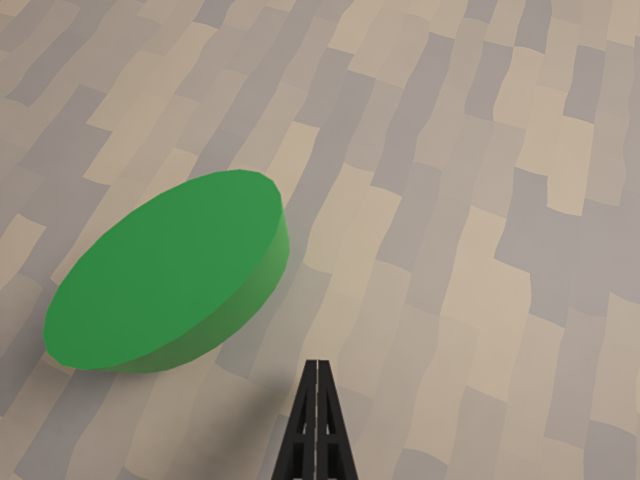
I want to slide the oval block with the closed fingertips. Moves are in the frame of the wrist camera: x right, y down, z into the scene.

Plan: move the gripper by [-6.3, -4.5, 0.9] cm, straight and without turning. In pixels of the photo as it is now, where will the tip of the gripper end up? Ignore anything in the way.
[121, 220]

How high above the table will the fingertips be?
1.8 cm

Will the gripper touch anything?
Yes
